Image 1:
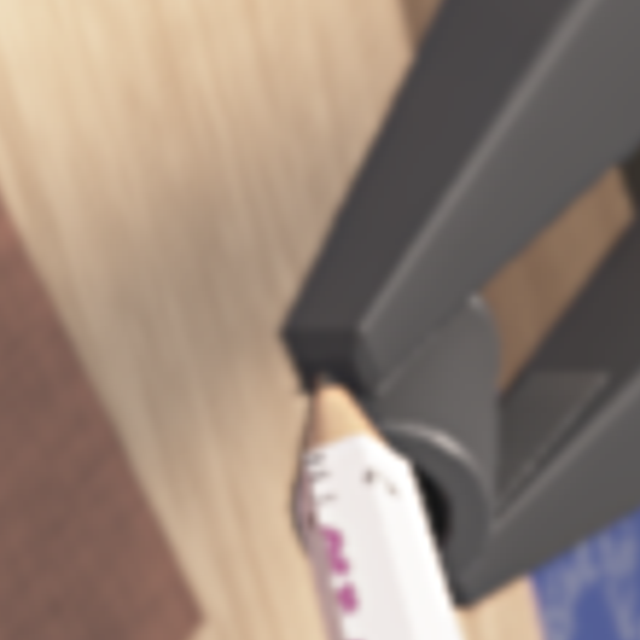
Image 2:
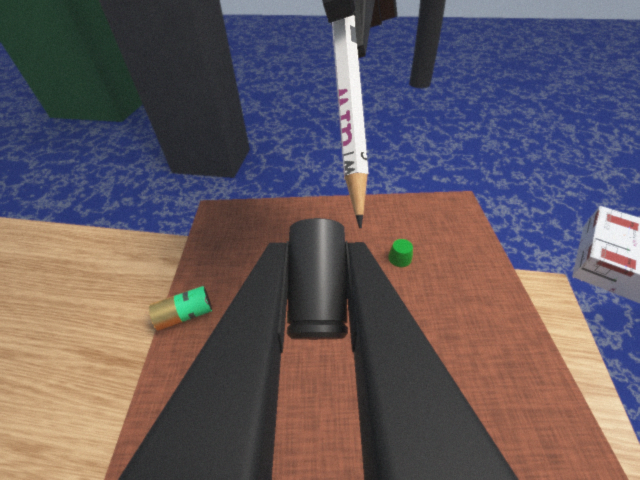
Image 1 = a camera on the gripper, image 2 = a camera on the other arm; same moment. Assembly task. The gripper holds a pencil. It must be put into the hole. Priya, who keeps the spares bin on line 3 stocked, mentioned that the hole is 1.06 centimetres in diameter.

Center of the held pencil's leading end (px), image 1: [324, 378]
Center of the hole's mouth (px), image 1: [391, 517]
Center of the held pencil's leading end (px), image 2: [360, 228]
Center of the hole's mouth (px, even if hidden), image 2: [316, 228]
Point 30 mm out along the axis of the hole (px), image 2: [316, 153]
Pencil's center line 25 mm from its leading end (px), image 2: [354, 159]
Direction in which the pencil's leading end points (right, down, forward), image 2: [0.07, 0.99, -0.14]
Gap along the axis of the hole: 0.2 mm
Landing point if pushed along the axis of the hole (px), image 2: [360, 229]
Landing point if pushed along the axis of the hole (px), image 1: [324, 377]
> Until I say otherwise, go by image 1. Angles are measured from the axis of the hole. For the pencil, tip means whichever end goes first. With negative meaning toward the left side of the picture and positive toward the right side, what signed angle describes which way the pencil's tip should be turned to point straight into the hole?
+11°
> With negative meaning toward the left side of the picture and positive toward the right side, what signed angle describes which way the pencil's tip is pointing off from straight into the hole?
-11°
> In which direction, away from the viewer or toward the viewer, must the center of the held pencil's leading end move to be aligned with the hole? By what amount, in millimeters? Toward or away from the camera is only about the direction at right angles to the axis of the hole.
13.0 mm away
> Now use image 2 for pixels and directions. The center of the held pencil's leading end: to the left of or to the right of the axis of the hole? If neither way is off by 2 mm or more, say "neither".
Right
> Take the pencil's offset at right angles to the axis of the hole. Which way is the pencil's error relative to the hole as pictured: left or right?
Right
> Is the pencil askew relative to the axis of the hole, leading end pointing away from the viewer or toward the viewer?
Away
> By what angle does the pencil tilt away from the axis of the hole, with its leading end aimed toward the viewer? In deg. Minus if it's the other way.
-11
